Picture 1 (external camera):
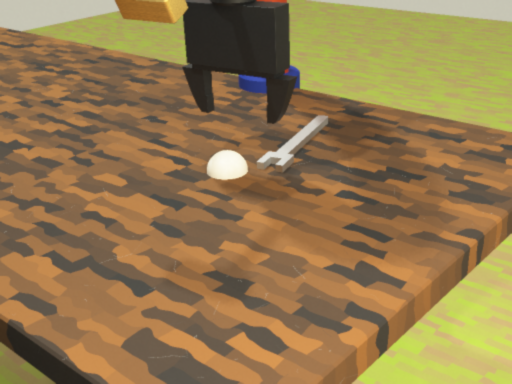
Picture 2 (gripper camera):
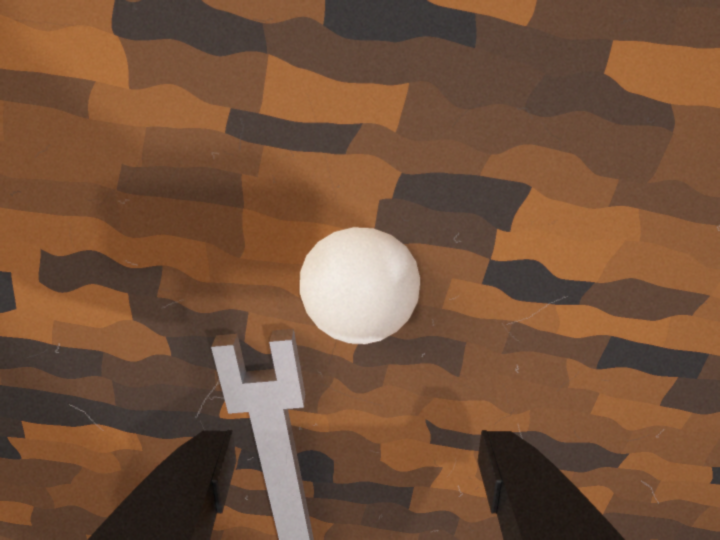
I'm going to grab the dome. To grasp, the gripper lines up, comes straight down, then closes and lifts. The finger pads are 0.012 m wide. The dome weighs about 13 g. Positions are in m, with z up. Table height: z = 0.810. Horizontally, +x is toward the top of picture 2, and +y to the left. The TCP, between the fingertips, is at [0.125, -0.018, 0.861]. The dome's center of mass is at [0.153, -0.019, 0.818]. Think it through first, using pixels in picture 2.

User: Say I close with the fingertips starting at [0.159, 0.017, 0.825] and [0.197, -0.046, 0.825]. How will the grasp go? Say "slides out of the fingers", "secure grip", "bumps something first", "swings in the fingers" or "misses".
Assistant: Open fingertips: [254, 288] and [448, 176]
Their height above the table: 0.015 m
Way in: clear.
Between the pads: nothing. They close 0.001 m to the side of it.
Answer: misses
